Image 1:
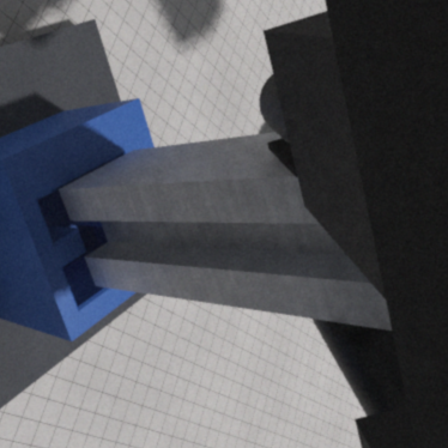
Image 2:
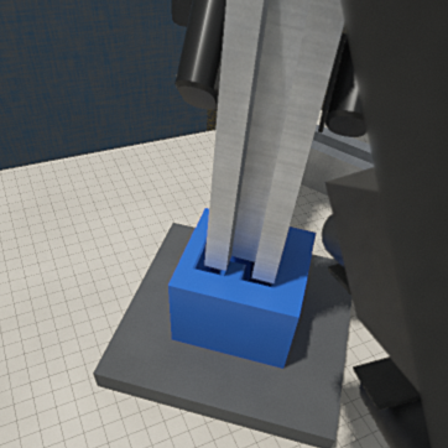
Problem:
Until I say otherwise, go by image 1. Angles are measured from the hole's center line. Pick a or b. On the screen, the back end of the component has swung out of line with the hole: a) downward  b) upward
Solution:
b
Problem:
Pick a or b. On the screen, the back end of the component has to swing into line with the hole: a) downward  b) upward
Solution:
a
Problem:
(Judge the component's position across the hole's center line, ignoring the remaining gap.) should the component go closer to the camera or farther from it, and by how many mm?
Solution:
closer to the camera, 1 mm
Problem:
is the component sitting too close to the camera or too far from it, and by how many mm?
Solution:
too far from the camera, 1 mm
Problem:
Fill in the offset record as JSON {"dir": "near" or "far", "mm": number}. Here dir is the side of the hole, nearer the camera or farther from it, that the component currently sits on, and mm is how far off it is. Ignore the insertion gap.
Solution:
{"dir": "far", "mm": 1}
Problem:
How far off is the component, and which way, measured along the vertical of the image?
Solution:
4 mm toward the top
